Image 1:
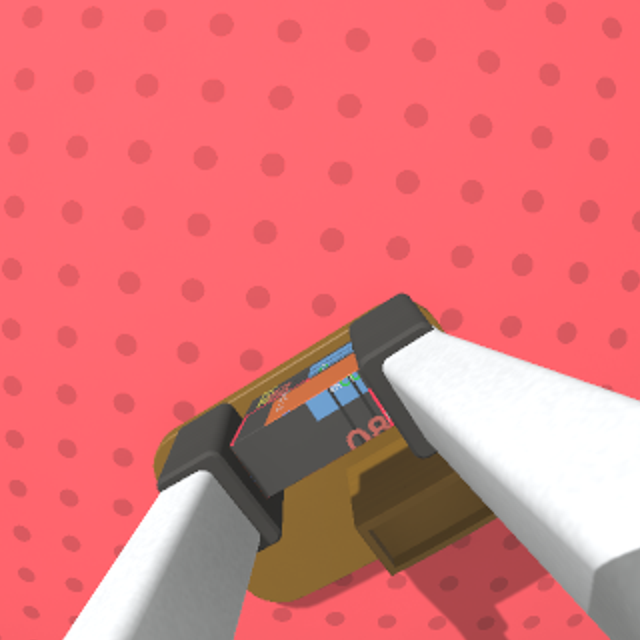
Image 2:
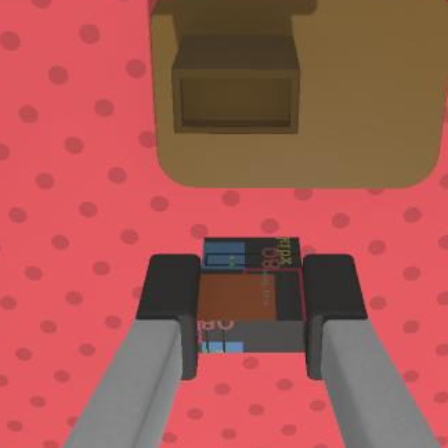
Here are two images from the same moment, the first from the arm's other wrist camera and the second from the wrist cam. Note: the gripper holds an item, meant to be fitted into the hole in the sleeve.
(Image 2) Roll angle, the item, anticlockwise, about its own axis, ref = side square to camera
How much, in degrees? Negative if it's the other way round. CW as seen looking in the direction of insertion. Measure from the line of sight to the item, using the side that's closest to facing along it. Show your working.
Across its leading end, its midline runs from (204, 252) to (298, 252)
Square to the camera, that would run from (204, 252) to (298, 252)
So it's rolled about 0°
Answer: 0
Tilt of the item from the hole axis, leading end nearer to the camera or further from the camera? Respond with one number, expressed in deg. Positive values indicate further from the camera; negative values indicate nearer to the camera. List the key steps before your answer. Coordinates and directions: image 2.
If it were straight, the item would be seen about 36° from end-on
It's seen about 43° from end-on
Its back end leans 43 - 36 = 7° further from the camera, so its leading end points nearer to the camera
Answer: -7
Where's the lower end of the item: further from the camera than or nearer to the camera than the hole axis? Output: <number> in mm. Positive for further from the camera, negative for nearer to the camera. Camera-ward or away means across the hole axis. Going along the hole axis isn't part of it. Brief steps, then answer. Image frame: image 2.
Image 2: leading end at (251, 252), hole at (235, 103)
Image 1: leading end at (318, 391), hole at (432, 522)
Let g be the gap along the axis, d the offset away from image 2's camera, and s the offset to the right in image 2
s ≈ 3.9 mm
In image 2 it looks 31.6 mm out along the axis: 0.39 g + 0.92 d - 0.04 s = 31.6
In image 1 it looks -25.5 mm out along the axis: 0.57 g - 0.81 d + 0.16 s = -25.5
Solving: g = 2.0 mm, d = 33.7 mm
Answer: 33.7
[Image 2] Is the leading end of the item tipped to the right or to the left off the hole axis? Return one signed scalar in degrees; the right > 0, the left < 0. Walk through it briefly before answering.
Leading end at (251, 252)
20 mm back along its center line: (251, 328)
If it were straight, that would be at (251, 318)
The difference has a component of 0.6 px to the right
At about 5.42 px/mm, that's 0.6 / 5.42 = 0.1 mm
Its back end leans asin(0.1 / 20) = 0° that way
Answer: 0
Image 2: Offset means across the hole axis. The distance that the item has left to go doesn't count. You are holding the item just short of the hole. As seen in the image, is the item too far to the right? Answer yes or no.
Yes
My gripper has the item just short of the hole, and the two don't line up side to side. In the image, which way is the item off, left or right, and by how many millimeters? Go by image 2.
Right, 3.9 mm
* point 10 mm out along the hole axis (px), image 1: (443, 553)
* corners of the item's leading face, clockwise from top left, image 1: (252, 400), (357, 336), (386, 381), (282, 444)
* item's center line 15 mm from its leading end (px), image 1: (314, 419)
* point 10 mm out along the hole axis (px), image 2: (234, 124)
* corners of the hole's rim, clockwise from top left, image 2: (180, 77), (291, 78), (290, 127), (181, 126)
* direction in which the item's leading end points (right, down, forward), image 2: [0.00, -0.49, 0.87]
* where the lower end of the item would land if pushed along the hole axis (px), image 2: (251, 247)
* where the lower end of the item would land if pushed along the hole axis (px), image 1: (318, 387)
